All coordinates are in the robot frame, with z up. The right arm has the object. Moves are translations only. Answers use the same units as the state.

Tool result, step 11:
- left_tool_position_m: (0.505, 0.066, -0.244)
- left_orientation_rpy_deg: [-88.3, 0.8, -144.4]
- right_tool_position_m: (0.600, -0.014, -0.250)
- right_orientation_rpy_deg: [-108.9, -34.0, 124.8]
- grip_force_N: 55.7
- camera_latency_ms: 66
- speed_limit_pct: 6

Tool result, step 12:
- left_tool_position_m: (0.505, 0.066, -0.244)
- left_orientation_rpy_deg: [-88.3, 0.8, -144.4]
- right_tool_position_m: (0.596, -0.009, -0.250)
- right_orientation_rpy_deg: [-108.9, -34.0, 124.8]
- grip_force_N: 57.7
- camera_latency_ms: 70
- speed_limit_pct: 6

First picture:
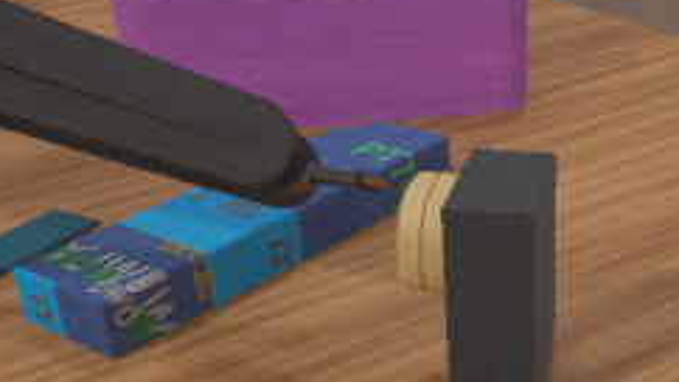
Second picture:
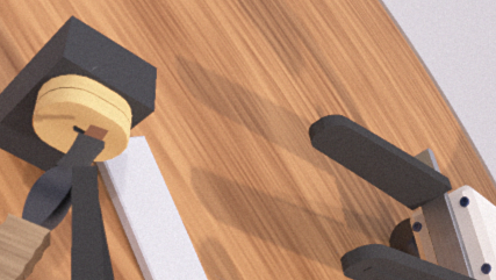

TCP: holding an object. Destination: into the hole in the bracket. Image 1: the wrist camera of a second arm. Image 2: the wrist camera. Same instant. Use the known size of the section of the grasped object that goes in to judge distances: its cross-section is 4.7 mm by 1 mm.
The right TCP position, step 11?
(0.600, -0.014, -0.250)

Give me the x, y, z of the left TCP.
(0.505, 0.066, -0.244)

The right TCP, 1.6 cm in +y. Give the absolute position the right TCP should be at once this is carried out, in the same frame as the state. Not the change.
(0.596, 0.007, -0.250)
